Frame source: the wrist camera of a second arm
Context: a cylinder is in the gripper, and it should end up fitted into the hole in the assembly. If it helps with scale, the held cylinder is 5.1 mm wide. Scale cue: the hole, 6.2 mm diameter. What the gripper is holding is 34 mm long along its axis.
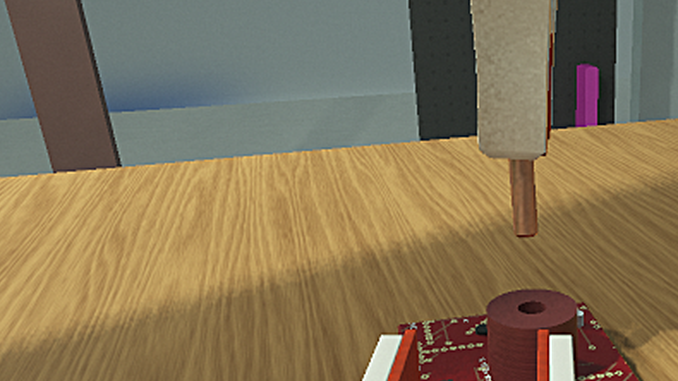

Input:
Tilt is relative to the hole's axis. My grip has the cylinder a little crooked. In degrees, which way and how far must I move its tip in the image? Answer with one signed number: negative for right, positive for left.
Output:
3°
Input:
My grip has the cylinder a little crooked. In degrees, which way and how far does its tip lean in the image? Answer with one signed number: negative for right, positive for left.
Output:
-3°
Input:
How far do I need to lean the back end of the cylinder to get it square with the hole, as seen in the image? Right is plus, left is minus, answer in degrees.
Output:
3°
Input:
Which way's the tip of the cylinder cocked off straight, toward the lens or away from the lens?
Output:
Toward
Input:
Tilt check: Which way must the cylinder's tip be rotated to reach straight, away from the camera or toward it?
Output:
The tip must be rotated 10° away from the camera.
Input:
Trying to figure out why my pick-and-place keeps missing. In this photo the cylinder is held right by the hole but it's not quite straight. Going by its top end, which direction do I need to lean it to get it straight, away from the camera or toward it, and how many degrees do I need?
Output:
Toward the camera, 10°
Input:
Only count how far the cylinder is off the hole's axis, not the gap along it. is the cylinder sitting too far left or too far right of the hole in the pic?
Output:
too far left
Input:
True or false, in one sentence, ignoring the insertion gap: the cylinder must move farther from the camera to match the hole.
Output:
False, it must not move farther from the camera.
